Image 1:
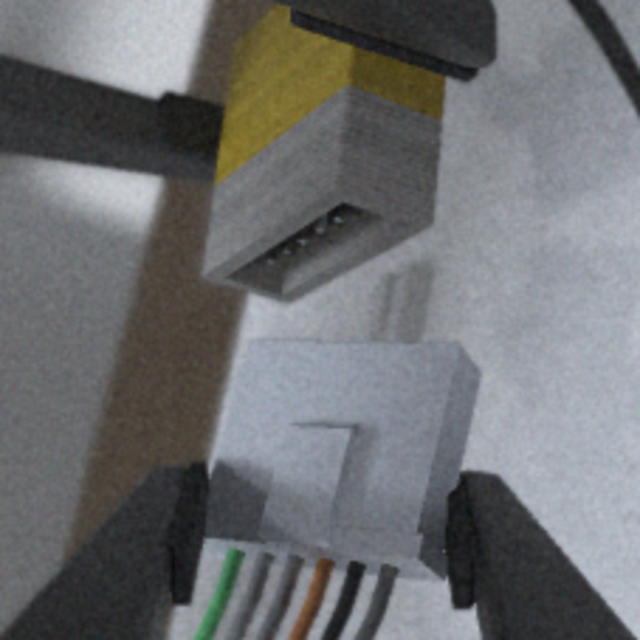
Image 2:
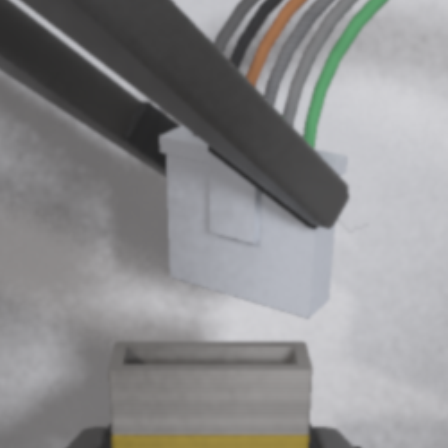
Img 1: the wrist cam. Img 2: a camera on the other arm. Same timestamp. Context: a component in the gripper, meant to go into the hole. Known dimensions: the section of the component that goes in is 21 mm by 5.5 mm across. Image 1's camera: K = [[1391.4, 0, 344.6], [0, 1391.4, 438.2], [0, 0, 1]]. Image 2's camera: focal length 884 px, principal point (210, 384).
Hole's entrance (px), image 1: (309, 252)
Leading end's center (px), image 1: (363, 353)
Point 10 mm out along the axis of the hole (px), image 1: (296, 365)
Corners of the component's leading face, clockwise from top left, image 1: (249, 337), (460, 340), (483, 369), (277, 364)
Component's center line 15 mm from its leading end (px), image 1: (323, 510)
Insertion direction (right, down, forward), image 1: [0.10, -0.96, 0.26]
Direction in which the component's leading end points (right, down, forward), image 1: [0.23, -0.92, 0.33]
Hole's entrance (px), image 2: (210, 355)
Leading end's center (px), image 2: (247, 290)
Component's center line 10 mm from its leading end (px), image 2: (249, 219)
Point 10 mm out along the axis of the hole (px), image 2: (210, 278)
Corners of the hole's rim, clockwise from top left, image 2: (126, 346), (293, 346), (298, 364), (122, 364)
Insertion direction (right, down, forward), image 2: [0.00, 0.91, 0.42]
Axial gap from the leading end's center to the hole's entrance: 5.5 mm
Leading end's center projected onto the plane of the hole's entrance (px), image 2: (246, 329)
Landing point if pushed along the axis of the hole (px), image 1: (369, 296)

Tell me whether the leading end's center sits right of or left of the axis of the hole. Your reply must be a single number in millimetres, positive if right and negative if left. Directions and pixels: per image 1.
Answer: 5.6

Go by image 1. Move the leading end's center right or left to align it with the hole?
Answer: Left

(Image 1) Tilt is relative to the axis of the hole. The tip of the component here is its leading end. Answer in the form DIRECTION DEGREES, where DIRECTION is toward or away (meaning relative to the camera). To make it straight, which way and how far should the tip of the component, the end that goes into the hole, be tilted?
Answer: toward 4

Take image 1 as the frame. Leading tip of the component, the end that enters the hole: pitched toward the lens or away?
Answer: Away

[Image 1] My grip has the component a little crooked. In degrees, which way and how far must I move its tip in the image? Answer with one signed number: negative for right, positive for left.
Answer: 8°

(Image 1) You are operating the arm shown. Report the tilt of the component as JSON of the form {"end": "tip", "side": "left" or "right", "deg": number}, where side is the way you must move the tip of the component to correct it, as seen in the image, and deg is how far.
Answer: {"end": "tip", "side": "left", "deg": 8}

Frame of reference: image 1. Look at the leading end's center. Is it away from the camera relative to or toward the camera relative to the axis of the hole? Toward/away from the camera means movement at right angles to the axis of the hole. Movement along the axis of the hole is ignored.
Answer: Away

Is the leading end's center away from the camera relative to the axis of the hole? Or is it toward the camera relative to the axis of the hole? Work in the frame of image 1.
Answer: Away

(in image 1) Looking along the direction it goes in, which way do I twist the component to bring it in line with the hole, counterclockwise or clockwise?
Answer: Twist it 33° counterclockwise.

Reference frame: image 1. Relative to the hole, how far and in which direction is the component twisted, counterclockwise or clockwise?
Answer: It's twisted 33° clockwise.

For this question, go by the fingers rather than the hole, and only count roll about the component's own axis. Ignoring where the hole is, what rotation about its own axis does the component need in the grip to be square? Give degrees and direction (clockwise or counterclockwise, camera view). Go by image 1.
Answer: 27° clockwise

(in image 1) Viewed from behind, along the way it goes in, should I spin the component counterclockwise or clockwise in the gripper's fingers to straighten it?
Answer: clockwise

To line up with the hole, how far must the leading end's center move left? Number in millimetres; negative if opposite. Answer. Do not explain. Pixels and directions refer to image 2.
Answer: 4.7
